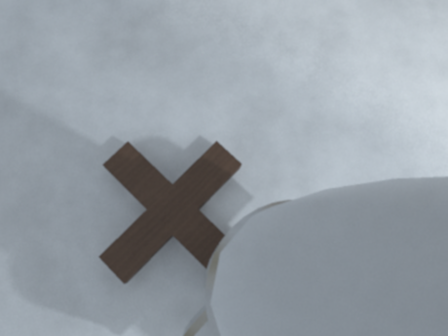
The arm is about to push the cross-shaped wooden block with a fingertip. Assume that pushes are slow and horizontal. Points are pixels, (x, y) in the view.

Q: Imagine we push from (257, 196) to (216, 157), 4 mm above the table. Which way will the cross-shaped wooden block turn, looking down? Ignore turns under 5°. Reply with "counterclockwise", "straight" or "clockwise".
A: counterclockwise
